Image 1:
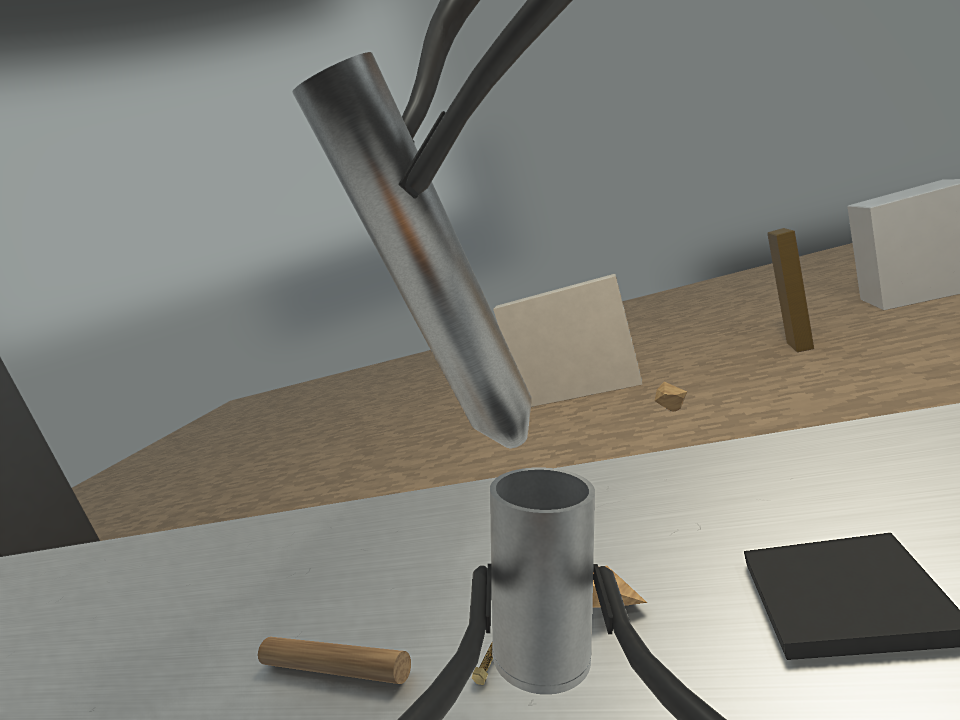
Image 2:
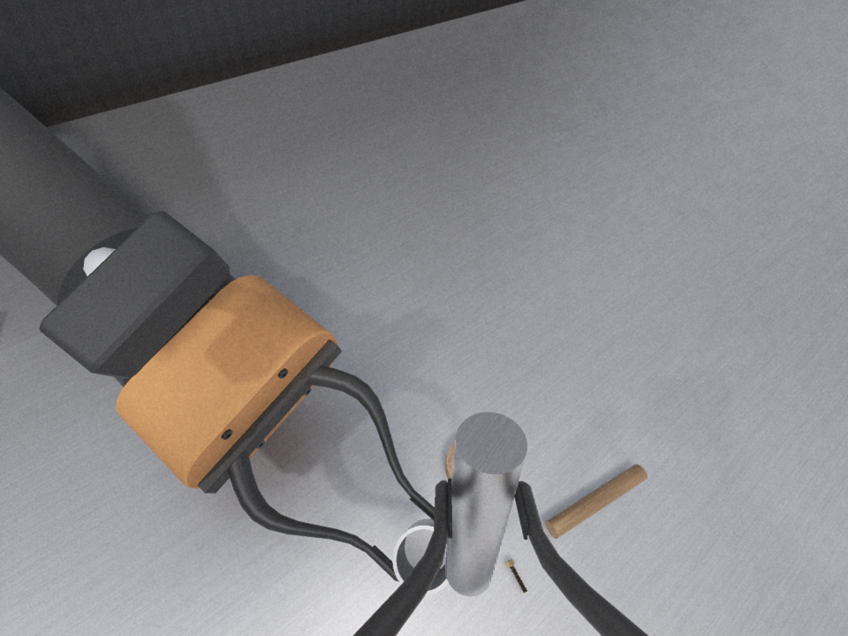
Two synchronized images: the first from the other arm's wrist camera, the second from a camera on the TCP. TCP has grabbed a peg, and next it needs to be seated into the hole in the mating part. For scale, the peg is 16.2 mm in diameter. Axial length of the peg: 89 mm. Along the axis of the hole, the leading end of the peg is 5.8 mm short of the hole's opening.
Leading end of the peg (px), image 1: (515, 439)
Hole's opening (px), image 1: (541, 488)
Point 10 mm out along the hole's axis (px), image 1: (542, 445)
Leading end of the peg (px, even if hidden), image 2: (466, 580)
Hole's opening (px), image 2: (423, 559)
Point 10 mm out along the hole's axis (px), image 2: (422, 563)
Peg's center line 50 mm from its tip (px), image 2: (477, 517)
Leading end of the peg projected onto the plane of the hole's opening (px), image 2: (466, 577)
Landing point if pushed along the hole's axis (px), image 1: (515, 461)
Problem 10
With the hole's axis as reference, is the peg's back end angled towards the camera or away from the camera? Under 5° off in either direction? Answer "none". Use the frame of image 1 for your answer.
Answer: Towards
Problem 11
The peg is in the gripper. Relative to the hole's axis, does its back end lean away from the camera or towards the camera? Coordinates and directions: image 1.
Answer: Towards
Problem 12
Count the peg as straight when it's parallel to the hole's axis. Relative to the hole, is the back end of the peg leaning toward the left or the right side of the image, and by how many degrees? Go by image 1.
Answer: Toward the left side, 21 degrees
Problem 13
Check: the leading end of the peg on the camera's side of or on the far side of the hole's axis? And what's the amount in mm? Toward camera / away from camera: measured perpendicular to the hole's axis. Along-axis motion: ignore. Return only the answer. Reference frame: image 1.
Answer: Far side, 15 mm
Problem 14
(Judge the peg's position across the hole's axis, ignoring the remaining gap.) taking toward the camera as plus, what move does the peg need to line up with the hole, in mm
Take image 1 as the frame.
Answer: +15 mm
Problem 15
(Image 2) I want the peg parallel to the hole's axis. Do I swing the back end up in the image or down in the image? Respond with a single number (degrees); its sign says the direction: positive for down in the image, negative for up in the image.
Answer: 27
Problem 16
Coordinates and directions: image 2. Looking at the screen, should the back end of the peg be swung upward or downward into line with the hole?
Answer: downward
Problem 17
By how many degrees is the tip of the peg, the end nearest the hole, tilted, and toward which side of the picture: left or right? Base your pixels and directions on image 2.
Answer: 2° to the left
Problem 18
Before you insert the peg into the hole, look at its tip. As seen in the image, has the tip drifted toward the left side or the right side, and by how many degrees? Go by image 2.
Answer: The left side, 2 degrees
